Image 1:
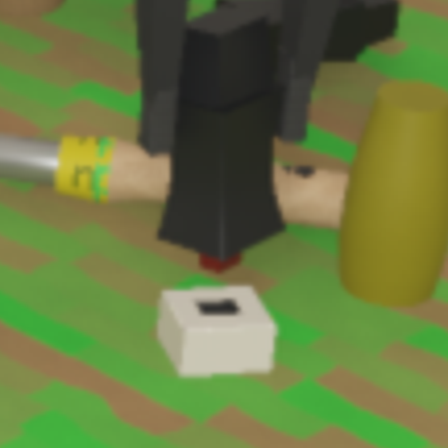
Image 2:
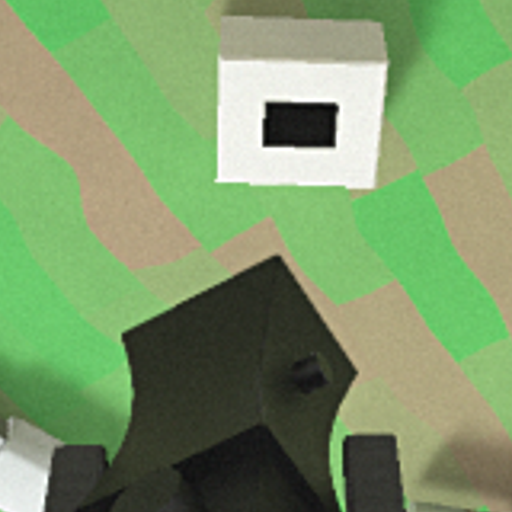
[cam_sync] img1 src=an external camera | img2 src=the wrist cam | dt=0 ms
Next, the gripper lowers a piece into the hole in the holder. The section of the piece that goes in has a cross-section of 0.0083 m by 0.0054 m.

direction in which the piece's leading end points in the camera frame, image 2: [0.03, -0.54, 0.84]
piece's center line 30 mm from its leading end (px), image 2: (226, 463)
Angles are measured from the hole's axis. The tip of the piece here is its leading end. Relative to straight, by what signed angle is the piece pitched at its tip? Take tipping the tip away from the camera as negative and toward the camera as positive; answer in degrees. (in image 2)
-6°
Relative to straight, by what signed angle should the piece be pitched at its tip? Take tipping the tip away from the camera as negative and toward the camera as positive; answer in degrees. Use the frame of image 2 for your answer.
+6°
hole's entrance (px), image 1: (218, 307)
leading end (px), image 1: (221, 265)
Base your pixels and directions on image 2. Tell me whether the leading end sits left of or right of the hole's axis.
left
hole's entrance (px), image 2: (300, 125)
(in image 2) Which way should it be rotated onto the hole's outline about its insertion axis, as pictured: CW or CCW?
CW
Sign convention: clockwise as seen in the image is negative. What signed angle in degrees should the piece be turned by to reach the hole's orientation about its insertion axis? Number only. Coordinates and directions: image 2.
-34
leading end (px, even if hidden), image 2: (244, 322)
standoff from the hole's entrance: 21.4 mm
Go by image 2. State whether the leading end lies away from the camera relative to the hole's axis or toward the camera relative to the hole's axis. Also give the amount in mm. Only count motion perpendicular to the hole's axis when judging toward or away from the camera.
away, 16.1 mm
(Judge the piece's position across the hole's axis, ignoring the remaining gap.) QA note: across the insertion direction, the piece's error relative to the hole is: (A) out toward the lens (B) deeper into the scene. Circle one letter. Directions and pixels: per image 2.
B
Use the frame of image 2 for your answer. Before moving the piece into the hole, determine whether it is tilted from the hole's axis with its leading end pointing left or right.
right
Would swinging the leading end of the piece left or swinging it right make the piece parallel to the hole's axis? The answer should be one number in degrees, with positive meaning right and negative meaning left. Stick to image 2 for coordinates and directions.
-3
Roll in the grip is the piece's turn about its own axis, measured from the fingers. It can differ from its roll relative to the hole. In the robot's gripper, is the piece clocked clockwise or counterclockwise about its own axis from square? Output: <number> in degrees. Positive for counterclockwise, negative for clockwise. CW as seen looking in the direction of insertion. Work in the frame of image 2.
29
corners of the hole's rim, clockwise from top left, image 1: (194, 301), (233, 299), (242, 313), (202, 316)
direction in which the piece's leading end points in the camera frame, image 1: [0.09, 0.92, 0.38]
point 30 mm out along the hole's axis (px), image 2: (308, 253)
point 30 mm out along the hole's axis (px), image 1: (231, 194)
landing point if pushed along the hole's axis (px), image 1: (211, 346)
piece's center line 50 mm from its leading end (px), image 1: (221, 56)
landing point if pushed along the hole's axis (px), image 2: (244, 230)
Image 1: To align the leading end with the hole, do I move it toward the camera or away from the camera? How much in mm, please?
away, 18.0 mm
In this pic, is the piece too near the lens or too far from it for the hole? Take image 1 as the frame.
Too near
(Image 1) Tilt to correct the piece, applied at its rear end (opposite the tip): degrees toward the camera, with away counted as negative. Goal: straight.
4°
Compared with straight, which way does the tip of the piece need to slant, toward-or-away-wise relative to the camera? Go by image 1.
Away from the camera
